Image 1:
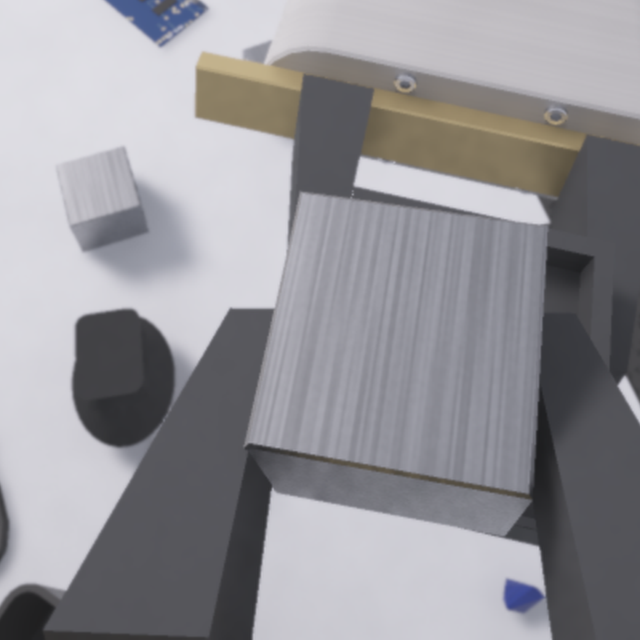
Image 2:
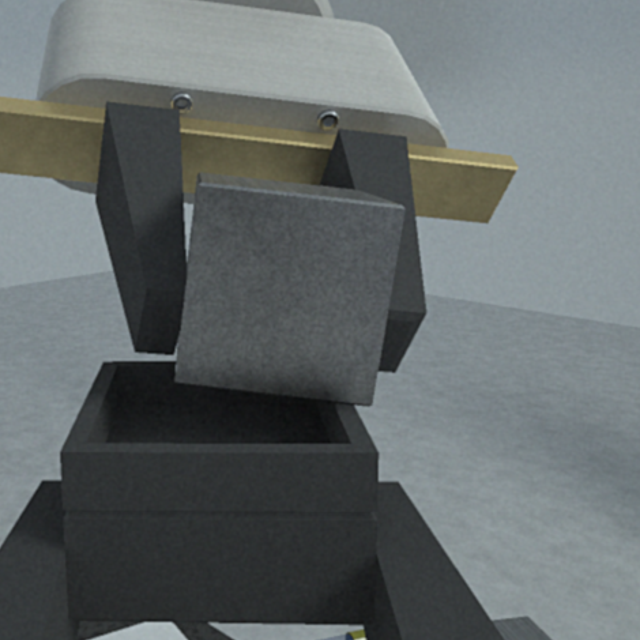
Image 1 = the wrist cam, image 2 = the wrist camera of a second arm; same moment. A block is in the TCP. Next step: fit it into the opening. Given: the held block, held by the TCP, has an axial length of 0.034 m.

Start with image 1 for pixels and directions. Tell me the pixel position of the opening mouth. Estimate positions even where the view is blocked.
x=467, y=344
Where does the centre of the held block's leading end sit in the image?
x=403, y=397
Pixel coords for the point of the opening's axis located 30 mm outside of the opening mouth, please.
x=510, y=284
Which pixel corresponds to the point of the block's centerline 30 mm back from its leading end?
x=404, y=339
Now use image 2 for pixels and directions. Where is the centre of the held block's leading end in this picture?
x=264, y=366
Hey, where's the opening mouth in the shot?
x=216, y=398
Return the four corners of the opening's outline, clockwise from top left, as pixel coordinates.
x=117, y=365, x=316, y=364, x=351, y=443, x=85, y=443
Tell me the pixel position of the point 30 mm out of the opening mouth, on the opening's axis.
x=214, y=229
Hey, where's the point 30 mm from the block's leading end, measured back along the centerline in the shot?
x=286, y=209
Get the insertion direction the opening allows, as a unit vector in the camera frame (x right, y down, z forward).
[0.03, 0.98, 0.18]
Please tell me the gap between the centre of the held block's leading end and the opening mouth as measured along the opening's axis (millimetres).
2 mm
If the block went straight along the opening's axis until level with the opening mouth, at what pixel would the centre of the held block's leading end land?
x=264, y=378
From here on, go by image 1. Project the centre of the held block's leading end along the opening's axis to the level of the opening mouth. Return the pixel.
x=401, y=400
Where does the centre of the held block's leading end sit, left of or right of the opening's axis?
Left
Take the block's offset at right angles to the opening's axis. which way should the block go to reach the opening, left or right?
right
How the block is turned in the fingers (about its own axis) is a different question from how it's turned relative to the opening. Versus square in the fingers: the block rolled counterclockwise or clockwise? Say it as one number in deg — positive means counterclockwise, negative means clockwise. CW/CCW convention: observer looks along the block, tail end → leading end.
-8
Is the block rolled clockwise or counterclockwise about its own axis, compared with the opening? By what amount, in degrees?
Counterclockwise, 1°
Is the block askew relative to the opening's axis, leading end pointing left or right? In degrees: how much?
Right, 8°
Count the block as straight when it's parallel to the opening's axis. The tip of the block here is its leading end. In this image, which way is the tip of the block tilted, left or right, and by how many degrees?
Right, 8 degrees
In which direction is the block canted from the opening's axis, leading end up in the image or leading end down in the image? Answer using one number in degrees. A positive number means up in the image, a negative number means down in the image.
-1
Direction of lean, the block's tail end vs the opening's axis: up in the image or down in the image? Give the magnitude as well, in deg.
Up, 1°
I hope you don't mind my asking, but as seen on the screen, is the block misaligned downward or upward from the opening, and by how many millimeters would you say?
Downward, 9 mm
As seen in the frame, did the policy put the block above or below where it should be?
Below
